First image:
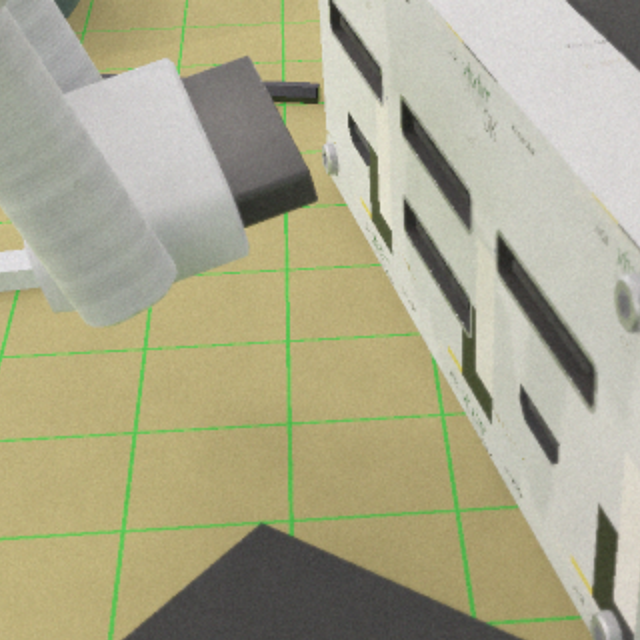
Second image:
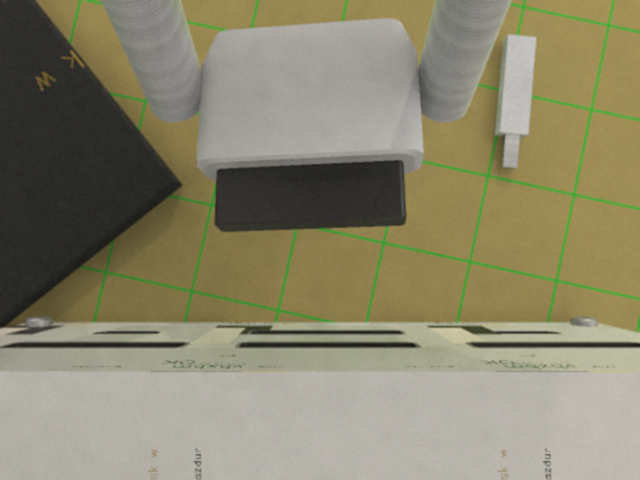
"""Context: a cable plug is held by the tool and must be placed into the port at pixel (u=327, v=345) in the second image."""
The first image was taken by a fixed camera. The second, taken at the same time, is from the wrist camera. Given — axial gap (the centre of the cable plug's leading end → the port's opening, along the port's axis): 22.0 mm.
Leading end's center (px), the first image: (282, 124)
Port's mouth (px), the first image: (434, 161)
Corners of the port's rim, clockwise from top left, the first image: (401, 96), (471, 194), (471, 233), (401, 132)
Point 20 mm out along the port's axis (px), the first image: (296, 182)
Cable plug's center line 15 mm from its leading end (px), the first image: (175, 163)
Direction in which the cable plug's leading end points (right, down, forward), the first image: [0.93, -0.36, 0.09]
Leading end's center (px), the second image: (309, 225)
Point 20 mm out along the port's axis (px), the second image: (327, 239)
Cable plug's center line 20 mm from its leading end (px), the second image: (309, 118)
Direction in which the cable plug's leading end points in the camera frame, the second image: [0.01, 0.97, -0.24]
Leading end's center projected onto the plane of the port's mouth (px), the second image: (309, 355)
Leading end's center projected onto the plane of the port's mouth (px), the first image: (440, 102)
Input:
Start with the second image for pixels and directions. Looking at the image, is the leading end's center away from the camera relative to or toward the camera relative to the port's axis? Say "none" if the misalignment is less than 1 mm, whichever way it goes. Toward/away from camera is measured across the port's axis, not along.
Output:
Toward
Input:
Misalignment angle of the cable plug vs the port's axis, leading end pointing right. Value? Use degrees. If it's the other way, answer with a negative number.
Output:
+1
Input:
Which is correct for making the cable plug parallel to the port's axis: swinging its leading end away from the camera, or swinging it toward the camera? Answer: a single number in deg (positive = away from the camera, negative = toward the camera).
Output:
+12
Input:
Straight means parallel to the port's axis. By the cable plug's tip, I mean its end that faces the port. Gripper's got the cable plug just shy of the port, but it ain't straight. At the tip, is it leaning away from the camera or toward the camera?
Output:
Toward
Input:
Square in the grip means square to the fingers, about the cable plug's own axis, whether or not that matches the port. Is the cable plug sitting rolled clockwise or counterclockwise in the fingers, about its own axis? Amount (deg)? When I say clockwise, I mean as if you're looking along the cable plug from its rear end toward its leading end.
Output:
Clockwise, 6 degrees
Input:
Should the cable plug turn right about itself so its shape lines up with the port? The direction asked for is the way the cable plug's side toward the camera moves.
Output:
Yes
